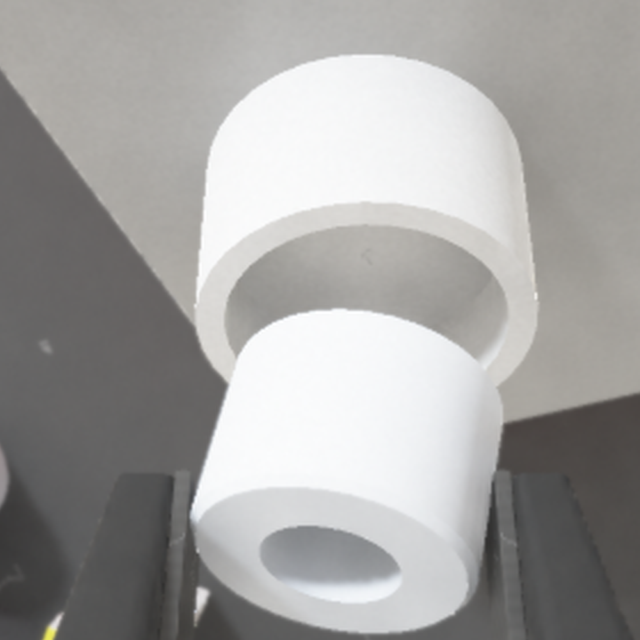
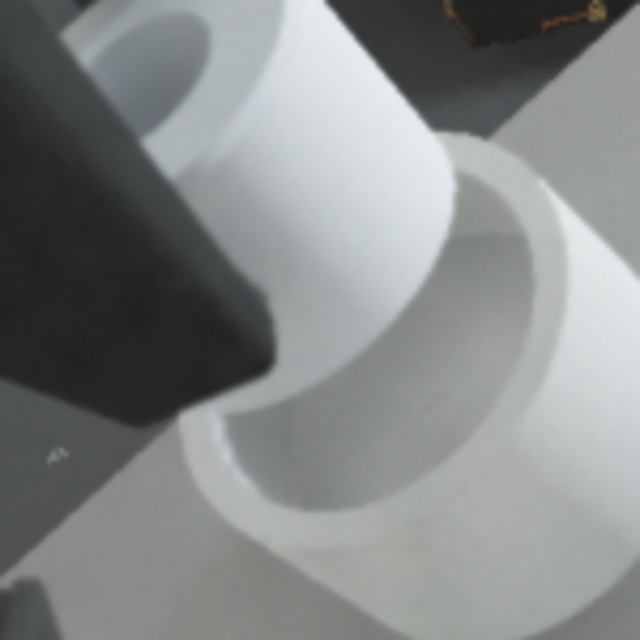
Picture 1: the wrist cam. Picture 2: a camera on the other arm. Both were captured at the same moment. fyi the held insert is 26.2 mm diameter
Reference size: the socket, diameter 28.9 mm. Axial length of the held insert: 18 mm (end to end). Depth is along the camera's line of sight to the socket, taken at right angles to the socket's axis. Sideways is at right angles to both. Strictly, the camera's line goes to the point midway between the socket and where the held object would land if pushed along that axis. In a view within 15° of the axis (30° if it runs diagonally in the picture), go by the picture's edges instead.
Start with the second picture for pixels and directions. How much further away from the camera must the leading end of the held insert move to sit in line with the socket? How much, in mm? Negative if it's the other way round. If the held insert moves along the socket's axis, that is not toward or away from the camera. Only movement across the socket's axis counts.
1
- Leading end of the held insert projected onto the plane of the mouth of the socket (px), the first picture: (366, 320)
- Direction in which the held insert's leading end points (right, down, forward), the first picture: [0.19, -0.82, 0.54]
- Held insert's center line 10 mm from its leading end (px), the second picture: (211, 170)
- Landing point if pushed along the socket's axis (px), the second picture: (378, 329)
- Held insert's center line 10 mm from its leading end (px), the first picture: (347, 487)
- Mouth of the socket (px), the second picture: (366, 334)
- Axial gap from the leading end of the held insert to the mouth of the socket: 10 mm
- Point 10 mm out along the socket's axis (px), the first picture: (367, 405)
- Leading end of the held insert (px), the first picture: (367, 402)
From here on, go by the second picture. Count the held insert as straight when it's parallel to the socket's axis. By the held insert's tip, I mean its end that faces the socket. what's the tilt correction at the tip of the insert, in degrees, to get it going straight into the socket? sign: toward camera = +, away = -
-9°
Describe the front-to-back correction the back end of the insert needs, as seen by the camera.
Leaning toward the camera
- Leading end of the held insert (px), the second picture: (297, 262)
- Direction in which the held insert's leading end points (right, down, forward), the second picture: [0.48, 0.52, 0.71]
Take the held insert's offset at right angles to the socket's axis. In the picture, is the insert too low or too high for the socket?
It's too high in the picture.
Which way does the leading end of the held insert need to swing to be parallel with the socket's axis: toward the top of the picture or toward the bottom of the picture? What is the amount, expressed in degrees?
6 degrees up
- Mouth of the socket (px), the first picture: (366, 327)
